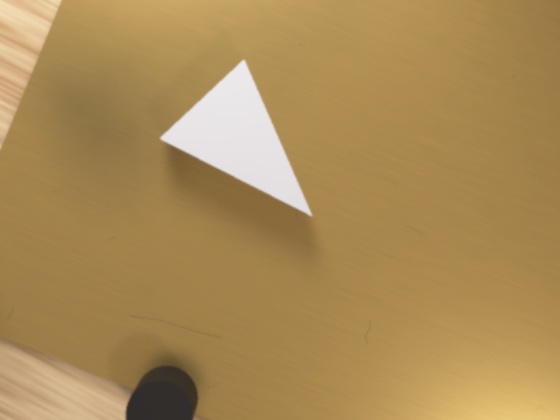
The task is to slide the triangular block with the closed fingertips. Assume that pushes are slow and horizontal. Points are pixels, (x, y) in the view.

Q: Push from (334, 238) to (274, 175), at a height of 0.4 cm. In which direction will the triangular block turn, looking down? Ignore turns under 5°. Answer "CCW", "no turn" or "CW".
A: no turn
